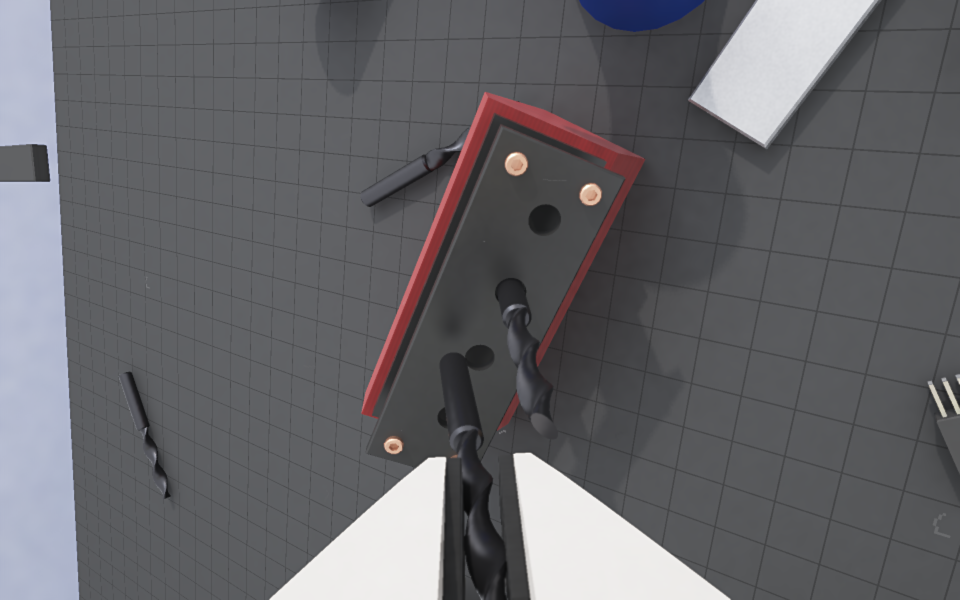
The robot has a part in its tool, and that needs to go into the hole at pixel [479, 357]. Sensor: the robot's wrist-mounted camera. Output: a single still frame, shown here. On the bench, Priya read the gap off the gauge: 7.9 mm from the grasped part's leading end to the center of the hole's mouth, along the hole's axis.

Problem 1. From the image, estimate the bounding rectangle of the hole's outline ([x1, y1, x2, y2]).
[464, 344, 494, 370]
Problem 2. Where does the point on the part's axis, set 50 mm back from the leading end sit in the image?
[483, 533]
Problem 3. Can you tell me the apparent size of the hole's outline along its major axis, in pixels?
30 px
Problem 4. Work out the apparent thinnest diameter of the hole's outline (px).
26 px
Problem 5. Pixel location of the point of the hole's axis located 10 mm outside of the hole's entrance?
[482, 381]
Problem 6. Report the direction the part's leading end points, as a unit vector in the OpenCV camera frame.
[-0.13, -0.37, 0.92]
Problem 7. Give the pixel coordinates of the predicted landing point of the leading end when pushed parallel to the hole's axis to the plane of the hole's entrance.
[452, 345]
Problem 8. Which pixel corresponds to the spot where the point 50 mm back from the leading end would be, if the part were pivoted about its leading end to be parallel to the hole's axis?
[459, 549]
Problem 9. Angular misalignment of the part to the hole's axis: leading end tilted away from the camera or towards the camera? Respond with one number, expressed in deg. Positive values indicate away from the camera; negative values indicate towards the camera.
3
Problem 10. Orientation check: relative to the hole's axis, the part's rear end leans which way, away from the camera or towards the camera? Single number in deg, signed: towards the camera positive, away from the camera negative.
3
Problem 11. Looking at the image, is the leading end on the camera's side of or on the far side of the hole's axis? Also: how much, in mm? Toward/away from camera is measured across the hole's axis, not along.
camera's side, 4 mm
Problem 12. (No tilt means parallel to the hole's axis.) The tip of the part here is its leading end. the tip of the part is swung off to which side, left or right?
left
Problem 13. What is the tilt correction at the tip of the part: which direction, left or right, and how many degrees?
Right, 4°
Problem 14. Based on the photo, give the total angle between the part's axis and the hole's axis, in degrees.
5 deg
